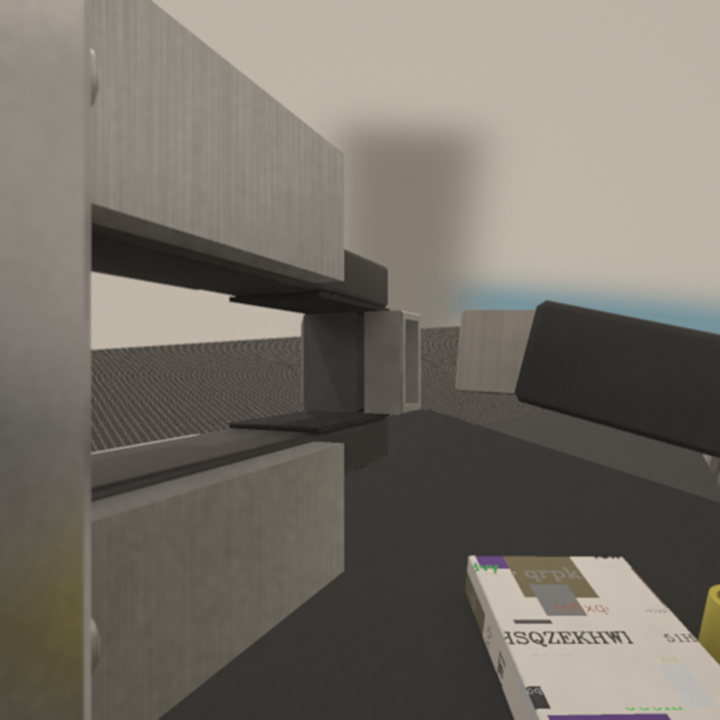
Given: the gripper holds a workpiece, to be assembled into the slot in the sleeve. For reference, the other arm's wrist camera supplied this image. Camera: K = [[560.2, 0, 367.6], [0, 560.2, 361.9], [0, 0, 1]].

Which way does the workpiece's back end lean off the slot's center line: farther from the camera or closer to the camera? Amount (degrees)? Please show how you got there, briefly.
If it were straight, the workpiece would be seen about 73° from end-on
It's seen about 73° from end-on
Its back end leans 73 - 73 = 0°
=> 0°

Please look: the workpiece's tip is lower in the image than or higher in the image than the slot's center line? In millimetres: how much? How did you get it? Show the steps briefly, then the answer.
Leading end at [461, 351], slot at [412, 362]
Gap along the axis ≈ 9.4 mm
Pushed straight in, it lands at [415, 352]
Its miss has a component of 10.1 px up in the image
Scale that way ≈ 5.02 px/mm
Offset = 10.1 / 5.02 = 2.0 mm
=> 2.0 mm higher

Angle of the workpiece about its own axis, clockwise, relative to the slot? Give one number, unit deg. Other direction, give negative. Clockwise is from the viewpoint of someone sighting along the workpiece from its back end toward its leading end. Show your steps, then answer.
Across its leading end, its midline runs from [458, 387] to [464, 316]
Matched to the slot, that would run from [460, 387] to [462, 316]
So it's rolled about 8° clockwise
=> 8

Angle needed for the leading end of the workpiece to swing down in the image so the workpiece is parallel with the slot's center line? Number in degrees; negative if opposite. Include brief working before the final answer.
Leading end at [461, 351]
10 mm back along its center line: [513, 353]
If it were straight, that would be at [513, 351]
The difference has a component of 1.9 px down in the image
At about 5.4 px/mm, that's 1.9 / 5.4 = 0.4 mm
Its back end leans asin(0.4 / 10) = 2° that way, so its leading end points up in the image
=> 2

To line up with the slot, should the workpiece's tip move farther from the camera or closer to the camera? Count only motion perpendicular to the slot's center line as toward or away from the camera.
Closer

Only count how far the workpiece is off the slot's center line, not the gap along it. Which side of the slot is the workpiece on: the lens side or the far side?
the far side

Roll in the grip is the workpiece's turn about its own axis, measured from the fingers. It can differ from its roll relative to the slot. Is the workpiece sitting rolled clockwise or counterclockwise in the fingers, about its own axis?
Clockwise

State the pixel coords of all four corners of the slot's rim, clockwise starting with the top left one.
[405, 318], [418, 321], [418, 403], [405, 406]

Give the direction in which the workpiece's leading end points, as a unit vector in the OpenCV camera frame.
[-0.90, -0.04, 0.44]

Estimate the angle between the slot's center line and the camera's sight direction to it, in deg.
68
